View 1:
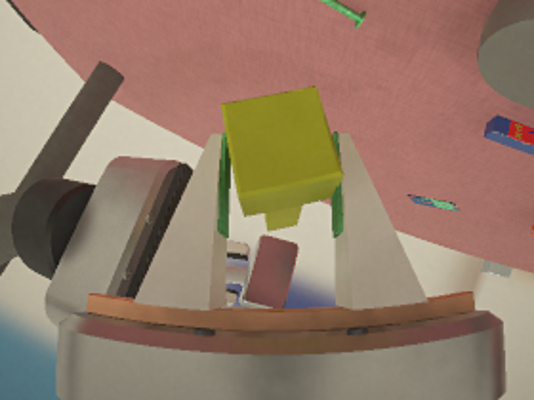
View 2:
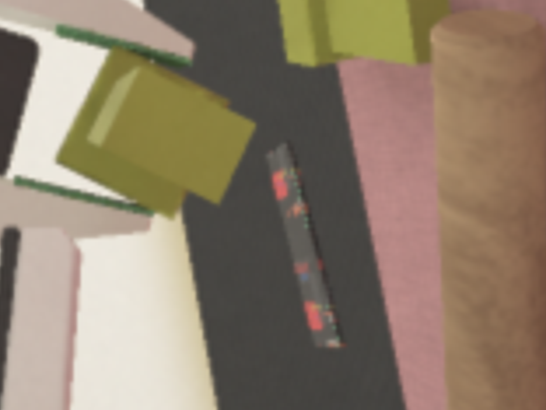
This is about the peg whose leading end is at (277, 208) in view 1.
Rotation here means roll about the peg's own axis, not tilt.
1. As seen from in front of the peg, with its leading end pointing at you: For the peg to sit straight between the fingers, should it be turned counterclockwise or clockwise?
Counterclockwise

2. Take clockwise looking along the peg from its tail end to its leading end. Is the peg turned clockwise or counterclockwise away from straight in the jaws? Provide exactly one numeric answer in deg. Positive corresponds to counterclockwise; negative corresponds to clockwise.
12.4

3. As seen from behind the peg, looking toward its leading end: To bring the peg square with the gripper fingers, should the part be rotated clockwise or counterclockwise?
Clockwise
